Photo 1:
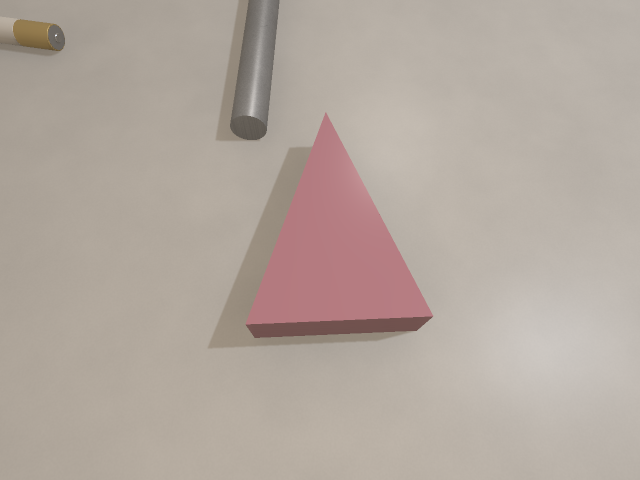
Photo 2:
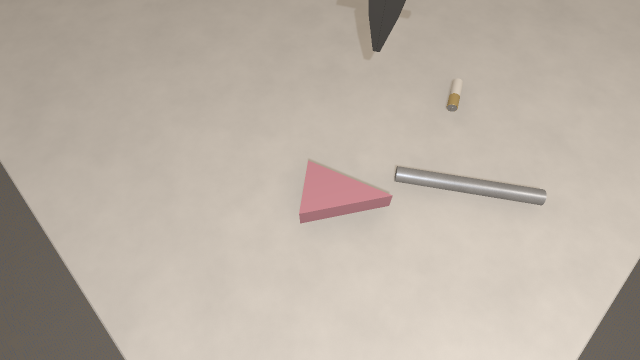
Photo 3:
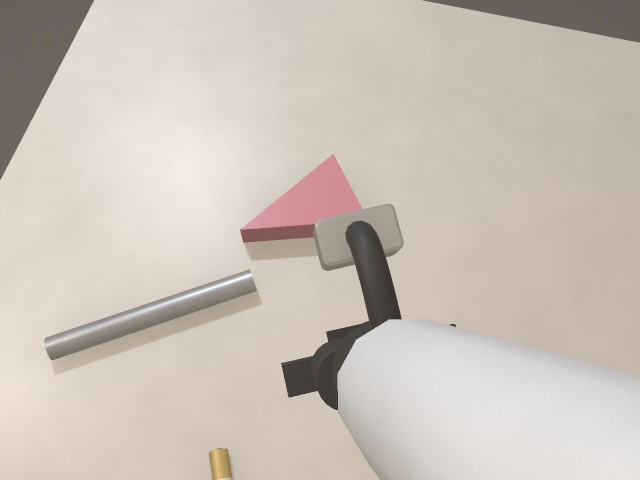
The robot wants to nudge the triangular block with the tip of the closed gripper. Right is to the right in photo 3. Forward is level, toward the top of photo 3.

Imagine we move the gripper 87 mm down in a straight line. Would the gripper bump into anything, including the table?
No
